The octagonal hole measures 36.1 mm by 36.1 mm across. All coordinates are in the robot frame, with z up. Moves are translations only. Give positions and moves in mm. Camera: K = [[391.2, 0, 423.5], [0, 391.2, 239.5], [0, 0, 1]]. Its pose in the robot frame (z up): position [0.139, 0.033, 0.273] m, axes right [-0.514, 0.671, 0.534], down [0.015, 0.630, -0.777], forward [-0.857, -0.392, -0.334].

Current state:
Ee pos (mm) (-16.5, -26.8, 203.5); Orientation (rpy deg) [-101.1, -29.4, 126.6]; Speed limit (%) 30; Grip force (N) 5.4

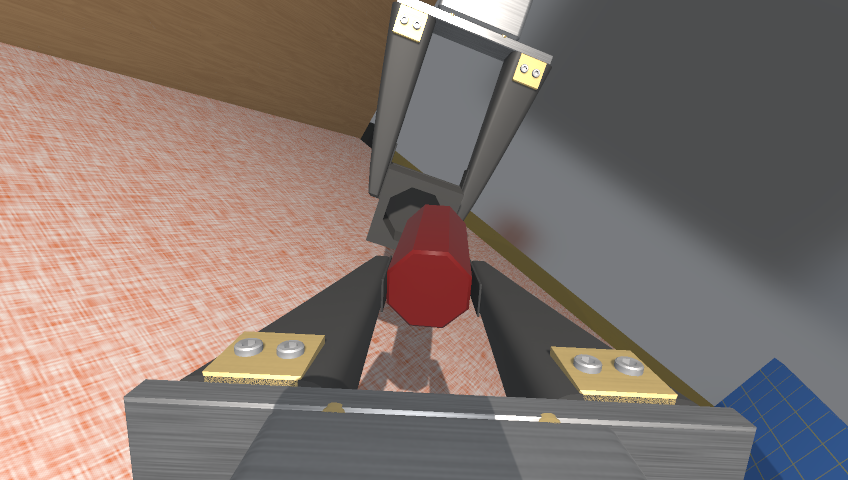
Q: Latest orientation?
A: [-101.1, -29.4, 126.6]

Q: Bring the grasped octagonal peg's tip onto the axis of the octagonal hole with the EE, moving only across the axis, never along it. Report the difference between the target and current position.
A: (8.0, -10.5, -3.4)
